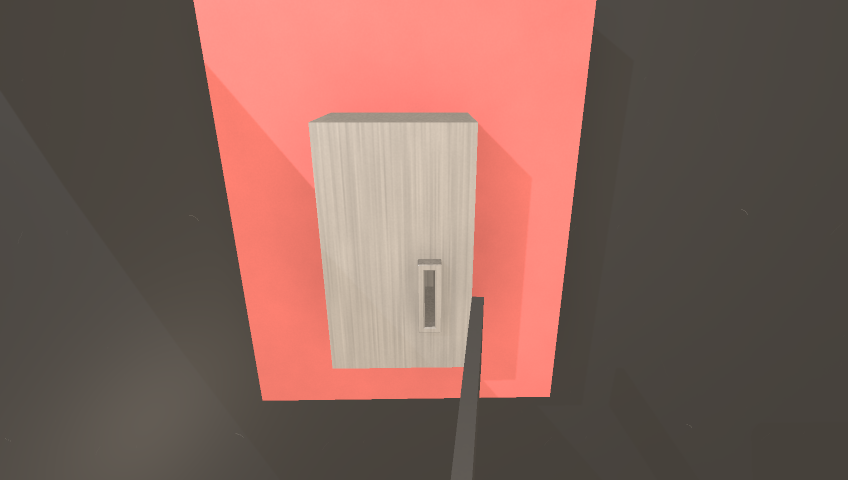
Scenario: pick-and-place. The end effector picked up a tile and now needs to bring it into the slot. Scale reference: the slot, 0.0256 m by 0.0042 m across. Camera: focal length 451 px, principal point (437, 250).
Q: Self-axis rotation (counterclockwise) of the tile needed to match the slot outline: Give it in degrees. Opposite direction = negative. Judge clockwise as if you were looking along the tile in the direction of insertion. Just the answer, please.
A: 0

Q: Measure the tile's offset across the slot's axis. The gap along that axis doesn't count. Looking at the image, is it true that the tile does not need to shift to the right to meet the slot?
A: Yes

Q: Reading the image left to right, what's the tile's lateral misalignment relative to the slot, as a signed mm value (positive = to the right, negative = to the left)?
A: +15.2 mm

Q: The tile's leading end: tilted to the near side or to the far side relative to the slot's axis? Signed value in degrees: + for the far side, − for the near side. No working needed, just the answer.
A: -1

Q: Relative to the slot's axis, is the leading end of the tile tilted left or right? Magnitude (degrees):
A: 9° right

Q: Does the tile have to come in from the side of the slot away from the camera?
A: No

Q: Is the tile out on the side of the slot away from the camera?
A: No

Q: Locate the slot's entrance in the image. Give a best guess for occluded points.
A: (429, 300)

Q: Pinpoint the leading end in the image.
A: (476, 332)

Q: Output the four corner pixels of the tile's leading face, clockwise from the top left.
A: (471, 296), (484, 296), (481, 365), (469, 365)

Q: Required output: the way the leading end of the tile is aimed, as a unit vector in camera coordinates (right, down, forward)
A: [0.13, -0.40, 0.91]

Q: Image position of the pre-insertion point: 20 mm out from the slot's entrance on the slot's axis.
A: (430, 326)

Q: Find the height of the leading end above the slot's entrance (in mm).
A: 43.6

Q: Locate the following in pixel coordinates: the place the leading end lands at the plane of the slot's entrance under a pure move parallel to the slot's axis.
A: (465, 273)

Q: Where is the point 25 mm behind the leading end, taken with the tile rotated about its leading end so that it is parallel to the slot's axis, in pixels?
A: (487, 384)
